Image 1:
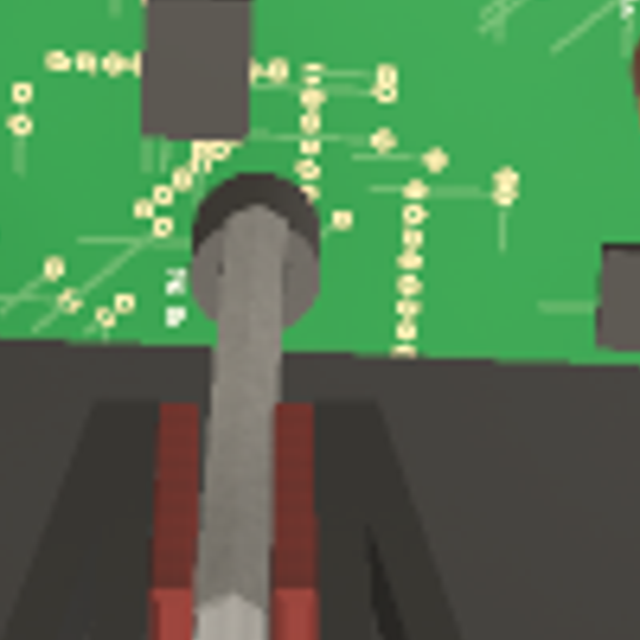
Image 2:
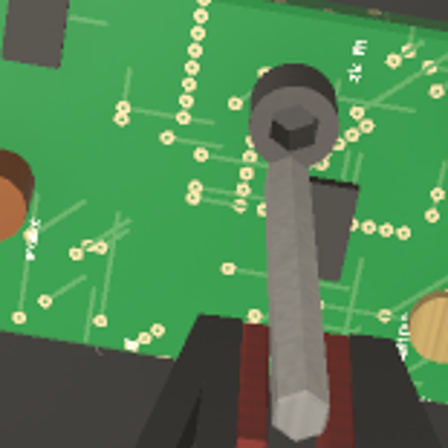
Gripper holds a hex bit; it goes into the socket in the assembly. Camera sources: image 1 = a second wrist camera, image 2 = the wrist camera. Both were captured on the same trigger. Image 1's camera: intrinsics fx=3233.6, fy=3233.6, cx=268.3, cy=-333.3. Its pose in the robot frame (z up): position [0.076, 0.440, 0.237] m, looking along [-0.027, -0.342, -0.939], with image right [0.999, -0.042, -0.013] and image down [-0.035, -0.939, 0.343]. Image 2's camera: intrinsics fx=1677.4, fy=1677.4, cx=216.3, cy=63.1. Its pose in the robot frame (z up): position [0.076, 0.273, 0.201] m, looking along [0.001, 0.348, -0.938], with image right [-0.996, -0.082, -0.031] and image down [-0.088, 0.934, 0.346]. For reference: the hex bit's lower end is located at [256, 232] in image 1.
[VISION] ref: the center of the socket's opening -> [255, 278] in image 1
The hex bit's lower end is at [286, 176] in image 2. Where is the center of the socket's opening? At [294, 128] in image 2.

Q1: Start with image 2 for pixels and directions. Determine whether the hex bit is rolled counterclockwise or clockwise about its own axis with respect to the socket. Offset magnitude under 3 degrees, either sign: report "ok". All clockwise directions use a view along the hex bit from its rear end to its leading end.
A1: ok

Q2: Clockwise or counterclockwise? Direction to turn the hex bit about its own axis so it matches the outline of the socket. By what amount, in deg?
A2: 0 degrees

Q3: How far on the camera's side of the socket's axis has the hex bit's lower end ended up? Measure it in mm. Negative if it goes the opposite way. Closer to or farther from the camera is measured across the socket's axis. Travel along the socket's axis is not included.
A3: -4.2

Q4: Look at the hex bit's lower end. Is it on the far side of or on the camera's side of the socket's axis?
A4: far side

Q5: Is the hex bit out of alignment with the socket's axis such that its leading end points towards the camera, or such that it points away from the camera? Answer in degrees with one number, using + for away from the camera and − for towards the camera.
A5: -1

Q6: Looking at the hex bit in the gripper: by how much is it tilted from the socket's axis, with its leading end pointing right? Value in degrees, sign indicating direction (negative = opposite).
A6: -1
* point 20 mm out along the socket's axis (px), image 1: [249, 456]
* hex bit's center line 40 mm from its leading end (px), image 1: [229, 621]
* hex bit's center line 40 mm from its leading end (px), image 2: [300, 411]
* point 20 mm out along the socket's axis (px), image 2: [297, 221]
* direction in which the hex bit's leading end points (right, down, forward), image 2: [0.01, -0.35, 0.93]
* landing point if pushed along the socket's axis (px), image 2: [286, 169]
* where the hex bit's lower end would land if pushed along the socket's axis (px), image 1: [257, 219]
